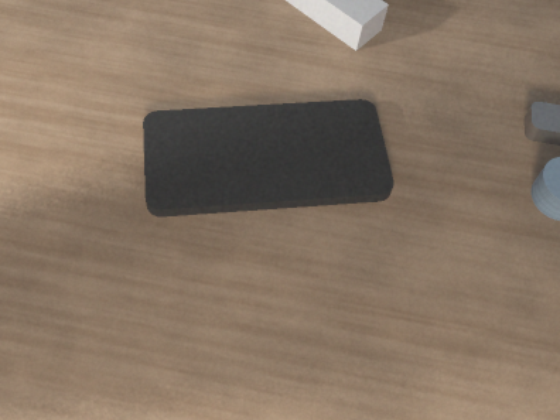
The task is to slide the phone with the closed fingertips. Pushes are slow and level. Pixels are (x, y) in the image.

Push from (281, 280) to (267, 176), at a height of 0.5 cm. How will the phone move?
It slides along with almost no turn.
